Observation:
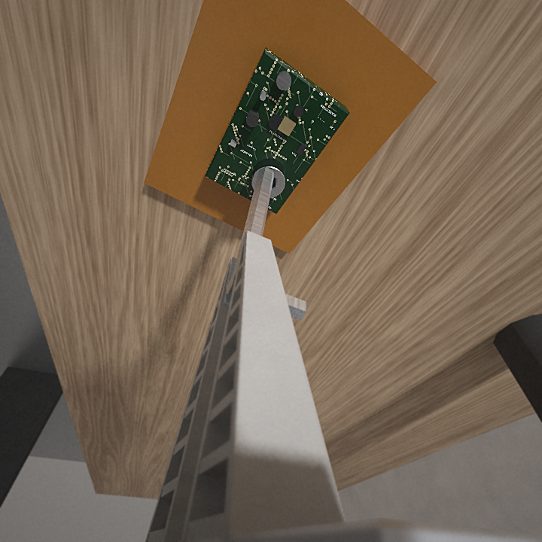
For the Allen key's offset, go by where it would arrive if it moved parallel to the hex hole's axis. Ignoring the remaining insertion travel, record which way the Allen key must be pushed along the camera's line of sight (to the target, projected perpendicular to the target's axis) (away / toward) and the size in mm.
Away, 8.4 mm
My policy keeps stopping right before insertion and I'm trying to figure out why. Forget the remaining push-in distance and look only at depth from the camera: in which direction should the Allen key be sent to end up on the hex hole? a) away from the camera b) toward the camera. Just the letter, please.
a
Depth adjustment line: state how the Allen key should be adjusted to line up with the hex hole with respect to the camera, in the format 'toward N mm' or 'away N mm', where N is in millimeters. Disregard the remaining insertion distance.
away 8.4 mm
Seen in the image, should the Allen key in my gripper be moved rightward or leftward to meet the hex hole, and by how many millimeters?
Rightward, 1.4 mm
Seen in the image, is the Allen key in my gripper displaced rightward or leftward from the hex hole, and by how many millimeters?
Leftward, 1.4 mm
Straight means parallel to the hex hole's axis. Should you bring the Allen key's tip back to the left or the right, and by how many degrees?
The left, 5°
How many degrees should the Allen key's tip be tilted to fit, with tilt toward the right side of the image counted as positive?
-5°
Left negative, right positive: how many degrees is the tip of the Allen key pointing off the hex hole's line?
5°
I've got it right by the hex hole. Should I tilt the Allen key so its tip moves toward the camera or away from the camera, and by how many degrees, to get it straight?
Tip away from the camera, 9°
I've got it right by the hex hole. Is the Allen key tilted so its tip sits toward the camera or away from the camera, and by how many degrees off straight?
Tip toward the camera, 9°
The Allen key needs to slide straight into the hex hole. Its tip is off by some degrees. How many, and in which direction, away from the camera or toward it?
9 degrees, toward the camera.
